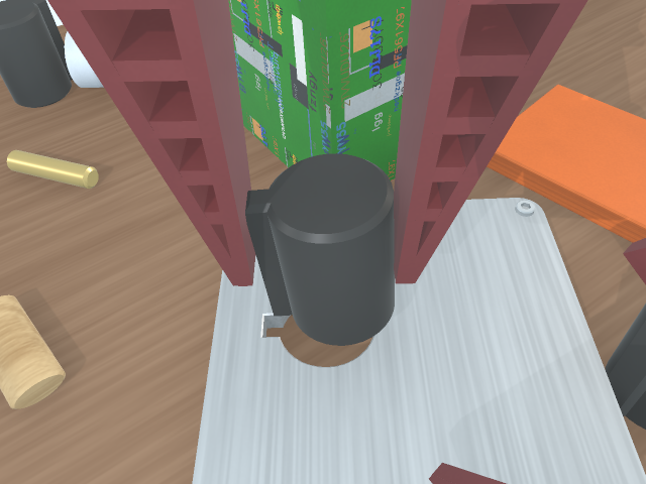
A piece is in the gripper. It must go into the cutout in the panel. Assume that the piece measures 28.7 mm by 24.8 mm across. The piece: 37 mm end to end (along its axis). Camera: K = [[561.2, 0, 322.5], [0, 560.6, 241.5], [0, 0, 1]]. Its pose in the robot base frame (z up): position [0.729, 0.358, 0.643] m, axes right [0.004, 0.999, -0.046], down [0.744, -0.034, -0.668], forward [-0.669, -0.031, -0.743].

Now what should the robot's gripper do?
Tilt the piece's rear end 3 degrees to the right, pivoting on its leading end. Move the piece 4.3 mm to the left and 2.6 mm away from the viewer. Then guide it straight in.

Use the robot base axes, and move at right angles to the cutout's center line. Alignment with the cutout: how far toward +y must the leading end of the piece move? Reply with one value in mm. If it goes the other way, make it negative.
-4.4

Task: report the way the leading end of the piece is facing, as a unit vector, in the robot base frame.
[0.00, 0.06, -1.00]

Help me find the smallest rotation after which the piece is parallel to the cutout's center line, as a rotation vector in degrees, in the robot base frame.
[-3, 0, 0]

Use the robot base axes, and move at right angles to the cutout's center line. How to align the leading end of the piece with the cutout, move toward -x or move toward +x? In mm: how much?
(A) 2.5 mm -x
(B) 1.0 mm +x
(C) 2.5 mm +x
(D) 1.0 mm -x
A

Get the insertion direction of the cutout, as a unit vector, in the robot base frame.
[0.00, 0.00, -1.00]

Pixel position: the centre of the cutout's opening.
(326, 323)

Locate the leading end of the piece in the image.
(342, 303)

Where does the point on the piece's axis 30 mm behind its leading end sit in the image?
(331, 216)

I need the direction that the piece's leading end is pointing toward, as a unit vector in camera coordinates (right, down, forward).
[0.10, 0.66, 0.74]

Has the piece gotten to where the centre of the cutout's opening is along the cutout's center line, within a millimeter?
No

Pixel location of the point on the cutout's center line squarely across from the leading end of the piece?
(324, 295)

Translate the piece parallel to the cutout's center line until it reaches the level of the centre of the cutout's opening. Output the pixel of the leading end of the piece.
(343, 330)

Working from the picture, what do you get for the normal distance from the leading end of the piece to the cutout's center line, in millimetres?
5.1 mm
